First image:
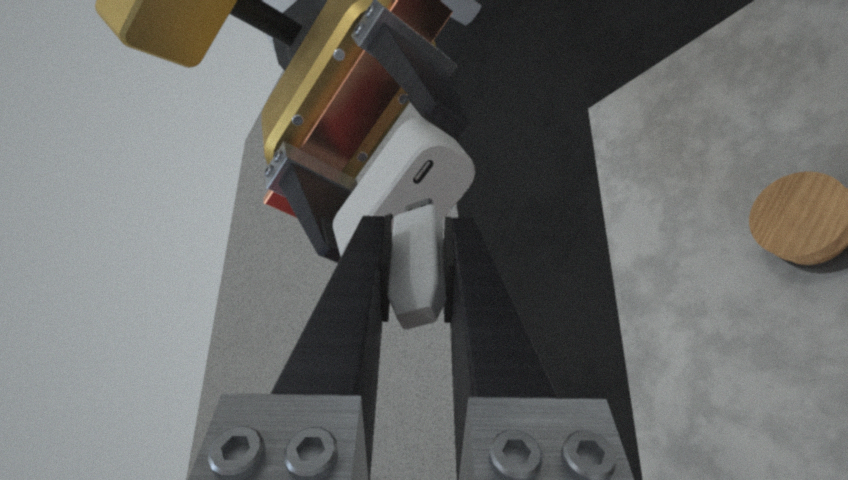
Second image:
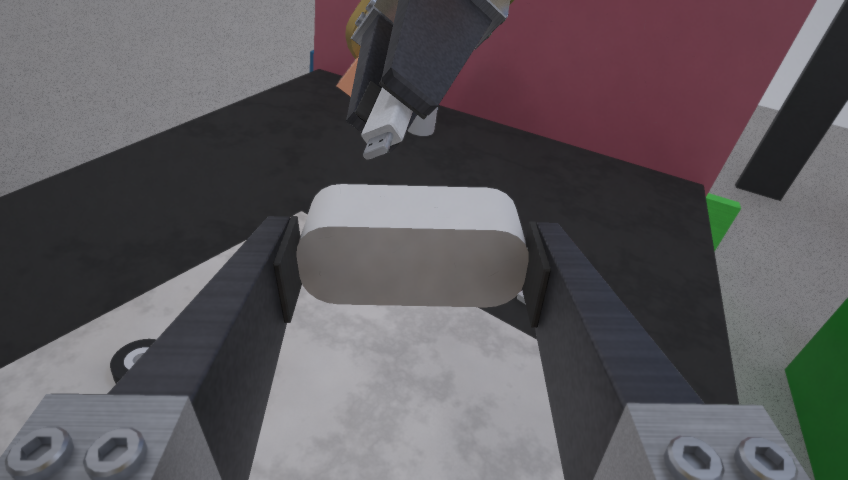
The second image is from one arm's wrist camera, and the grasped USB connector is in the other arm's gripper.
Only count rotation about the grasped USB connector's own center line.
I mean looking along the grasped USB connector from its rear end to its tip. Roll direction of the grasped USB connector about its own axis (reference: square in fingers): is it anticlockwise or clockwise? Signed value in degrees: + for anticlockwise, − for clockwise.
22

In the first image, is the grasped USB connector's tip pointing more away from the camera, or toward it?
Away
